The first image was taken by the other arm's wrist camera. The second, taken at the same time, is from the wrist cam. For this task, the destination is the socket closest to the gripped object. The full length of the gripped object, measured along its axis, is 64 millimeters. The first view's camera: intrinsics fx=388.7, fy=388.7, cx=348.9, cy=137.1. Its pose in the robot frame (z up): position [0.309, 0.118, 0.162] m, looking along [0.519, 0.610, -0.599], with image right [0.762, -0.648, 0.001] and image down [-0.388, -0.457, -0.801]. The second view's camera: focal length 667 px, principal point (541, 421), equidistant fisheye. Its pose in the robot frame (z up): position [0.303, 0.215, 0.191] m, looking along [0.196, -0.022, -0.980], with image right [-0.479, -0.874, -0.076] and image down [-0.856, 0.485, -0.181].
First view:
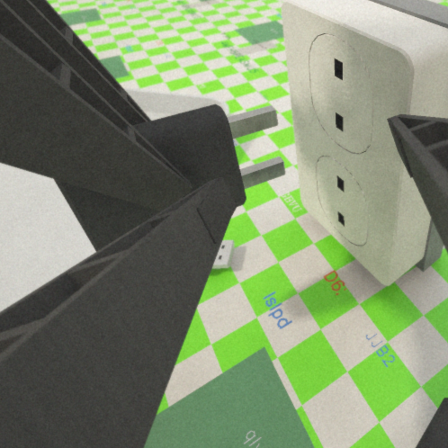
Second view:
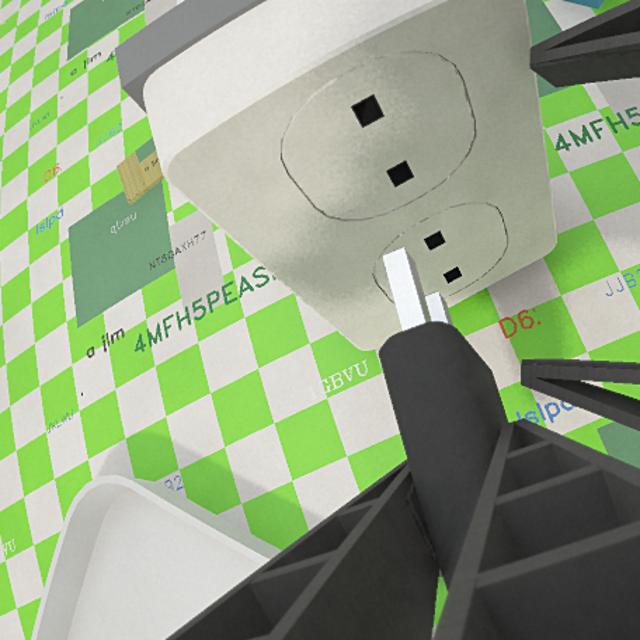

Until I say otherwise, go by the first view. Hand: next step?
Tilt the gripped object's back end 7° toward the bottom of the picture and 8° toward the viewer, pivoting on its leading end. Twist it 3° clockwise, as seen from its back end. Move the gripped object 5.8 mm toward the top of the picture and 13.6 mm toward the viewer. Then push it straight in.
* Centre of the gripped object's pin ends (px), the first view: (279, 141)
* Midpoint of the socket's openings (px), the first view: (338, 97)
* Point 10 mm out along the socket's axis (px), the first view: (316, 106)
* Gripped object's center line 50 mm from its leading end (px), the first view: (128, 189)
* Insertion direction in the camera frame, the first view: [0.76, -0.39, 0.52]
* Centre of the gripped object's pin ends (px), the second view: (416, 279)
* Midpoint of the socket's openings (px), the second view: (385, 144)
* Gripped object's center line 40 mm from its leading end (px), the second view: (476, 478)
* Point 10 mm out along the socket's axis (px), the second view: (405, 181)
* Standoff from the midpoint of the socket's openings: 22.2 mm
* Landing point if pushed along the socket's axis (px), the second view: (373, 195)
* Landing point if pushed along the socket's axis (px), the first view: (328, 118)
